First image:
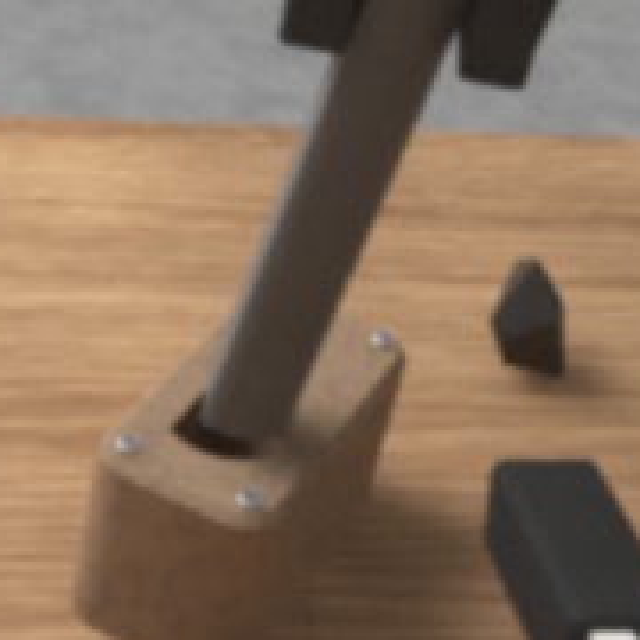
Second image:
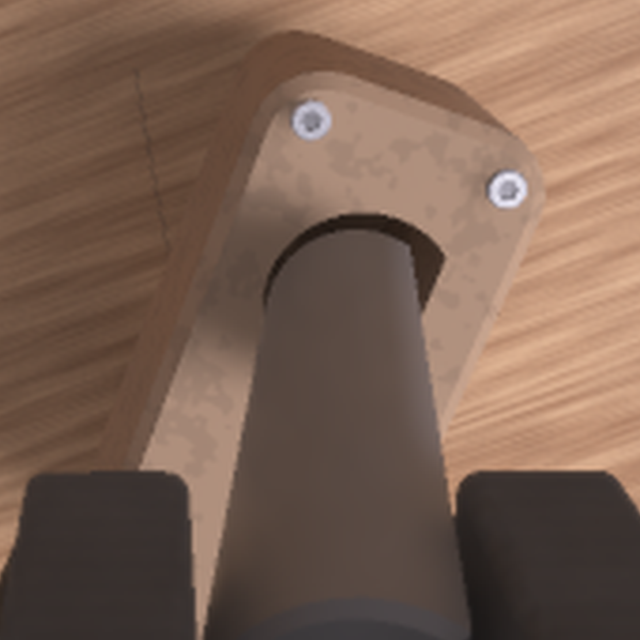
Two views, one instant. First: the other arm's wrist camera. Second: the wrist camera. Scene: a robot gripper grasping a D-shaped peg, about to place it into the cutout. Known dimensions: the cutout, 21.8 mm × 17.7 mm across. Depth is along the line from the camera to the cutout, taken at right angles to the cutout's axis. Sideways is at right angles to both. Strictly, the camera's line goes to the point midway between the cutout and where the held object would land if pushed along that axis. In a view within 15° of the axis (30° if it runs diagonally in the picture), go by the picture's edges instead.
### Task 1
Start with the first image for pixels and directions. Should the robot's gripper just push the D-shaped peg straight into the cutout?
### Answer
Not yet. Swing the D-shaped peg's back end 7.0° left, pivoting on its tip. Roll it 19.5° clockwise, as seen from its back end. Move the D-shaped peg 1.0 mm left. Then slide it straight in.
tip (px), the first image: [235, 405]
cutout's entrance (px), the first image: [225, 420]
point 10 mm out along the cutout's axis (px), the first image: [236, 373]
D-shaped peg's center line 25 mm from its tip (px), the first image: [281, 290]
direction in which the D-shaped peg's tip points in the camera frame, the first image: [-0.24, 0.80, 0.55]
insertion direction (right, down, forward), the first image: [-0.13, 0.85, 0.52]
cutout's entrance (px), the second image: [359, 308]
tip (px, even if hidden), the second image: [355, 314]
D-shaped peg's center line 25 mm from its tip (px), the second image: [356, 386]
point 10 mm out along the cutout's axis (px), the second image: [372, 337]
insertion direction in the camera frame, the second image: [0.00, -0.32, 0.95]
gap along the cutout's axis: 3.7 mm
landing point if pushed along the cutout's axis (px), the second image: [351, 304]
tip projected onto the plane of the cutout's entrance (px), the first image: [231, 423]
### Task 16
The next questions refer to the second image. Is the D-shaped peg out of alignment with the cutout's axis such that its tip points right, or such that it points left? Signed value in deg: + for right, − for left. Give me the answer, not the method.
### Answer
+5.6
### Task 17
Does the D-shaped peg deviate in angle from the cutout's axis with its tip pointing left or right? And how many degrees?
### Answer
5.6° right
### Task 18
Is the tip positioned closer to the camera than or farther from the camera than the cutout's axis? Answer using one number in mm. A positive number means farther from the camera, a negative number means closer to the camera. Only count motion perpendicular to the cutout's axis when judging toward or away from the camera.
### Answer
-0.8
